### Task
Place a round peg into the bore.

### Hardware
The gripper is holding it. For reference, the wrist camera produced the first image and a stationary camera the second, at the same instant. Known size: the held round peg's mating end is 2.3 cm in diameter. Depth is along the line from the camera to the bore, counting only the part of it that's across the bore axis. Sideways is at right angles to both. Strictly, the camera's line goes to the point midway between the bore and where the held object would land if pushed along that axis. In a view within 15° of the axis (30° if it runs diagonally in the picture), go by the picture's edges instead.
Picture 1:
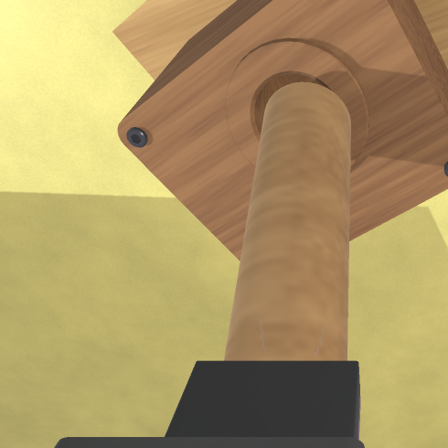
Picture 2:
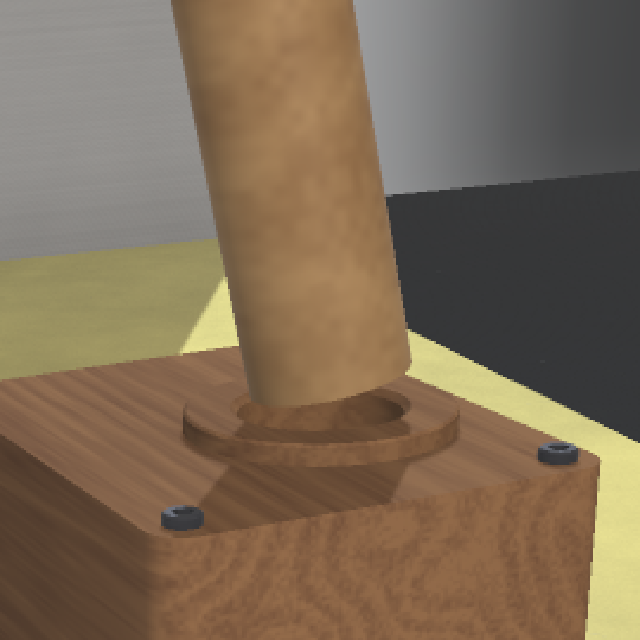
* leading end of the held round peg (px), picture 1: [308, 123]
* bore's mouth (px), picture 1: [297, 121]
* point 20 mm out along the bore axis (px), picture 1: [288, 155]
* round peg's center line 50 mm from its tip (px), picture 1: [295, 264]
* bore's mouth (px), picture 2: [320, 405]
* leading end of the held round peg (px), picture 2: [330, 378]
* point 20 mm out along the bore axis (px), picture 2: [323, 263]
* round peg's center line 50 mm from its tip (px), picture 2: [262, 6]
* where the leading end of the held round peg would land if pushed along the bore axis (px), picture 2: [329, 412]
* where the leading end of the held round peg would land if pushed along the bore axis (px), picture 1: [309, 116]

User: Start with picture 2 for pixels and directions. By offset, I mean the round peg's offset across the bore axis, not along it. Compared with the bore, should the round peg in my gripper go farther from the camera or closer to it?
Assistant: It should go farther from the camera.

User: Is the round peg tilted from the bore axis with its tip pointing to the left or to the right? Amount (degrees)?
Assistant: right, 11.3°

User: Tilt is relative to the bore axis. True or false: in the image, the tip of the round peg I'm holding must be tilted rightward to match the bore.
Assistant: False
